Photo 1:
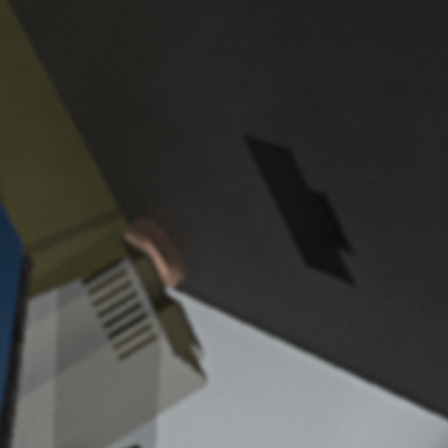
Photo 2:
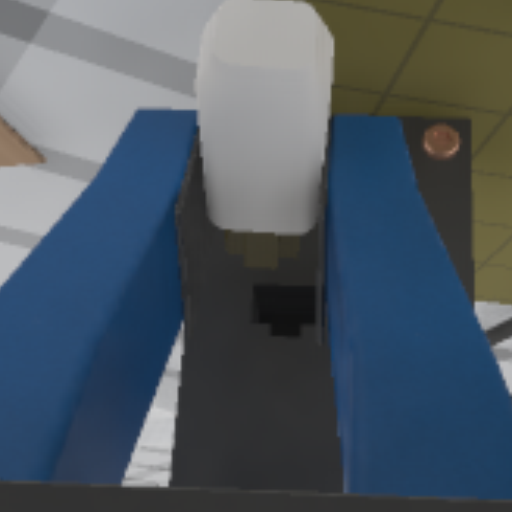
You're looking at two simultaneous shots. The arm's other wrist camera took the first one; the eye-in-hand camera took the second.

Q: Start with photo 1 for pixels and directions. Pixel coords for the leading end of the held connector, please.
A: (162, 306)

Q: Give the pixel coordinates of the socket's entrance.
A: (298, 210)

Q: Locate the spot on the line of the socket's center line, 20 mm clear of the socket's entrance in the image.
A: (77, 374)

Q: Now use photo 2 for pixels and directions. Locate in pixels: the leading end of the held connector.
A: (264, 238)

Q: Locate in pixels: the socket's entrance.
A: (286, 304)

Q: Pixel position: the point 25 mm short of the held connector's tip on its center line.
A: (264, 157)

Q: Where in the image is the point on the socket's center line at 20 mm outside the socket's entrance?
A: (281, 260)

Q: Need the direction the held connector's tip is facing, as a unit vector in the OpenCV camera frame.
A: [-0.06, 0.47, 0.88]

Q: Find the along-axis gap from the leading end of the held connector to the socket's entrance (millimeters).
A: 9.9

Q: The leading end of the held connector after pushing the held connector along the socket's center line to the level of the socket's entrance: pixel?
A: (267, 261)

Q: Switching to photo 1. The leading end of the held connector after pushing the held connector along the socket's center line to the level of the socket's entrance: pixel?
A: (264, 231)

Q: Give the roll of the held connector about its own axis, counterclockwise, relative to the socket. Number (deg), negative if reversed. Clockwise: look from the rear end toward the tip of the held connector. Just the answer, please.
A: -1

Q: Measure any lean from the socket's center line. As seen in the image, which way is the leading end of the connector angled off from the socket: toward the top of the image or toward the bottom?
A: bottom

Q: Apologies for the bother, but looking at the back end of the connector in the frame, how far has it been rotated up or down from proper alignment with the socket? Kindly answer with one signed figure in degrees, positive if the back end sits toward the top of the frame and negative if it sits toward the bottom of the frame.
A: +5°

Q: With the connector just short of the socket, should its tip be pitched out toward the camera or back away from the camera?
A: Back away from the camera

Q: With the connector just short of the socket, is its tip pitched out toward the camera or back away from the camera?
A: Out toward the camera

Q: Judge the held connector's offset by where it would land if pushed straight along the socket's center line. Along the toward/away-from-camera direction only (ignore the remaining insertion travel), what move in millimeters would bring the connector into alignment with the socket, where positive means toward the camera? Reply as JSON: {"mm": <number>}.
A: {"mm": 8.6}

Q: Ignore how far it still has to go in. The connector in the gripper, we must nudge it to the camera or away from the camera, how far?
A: To the camera, 8.6 mm.

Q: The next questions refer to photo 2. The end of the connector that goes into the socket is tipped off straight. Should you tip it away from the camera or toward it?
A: away

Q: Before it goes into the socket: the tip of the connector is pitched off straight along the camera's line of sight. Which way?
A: Toward the lens
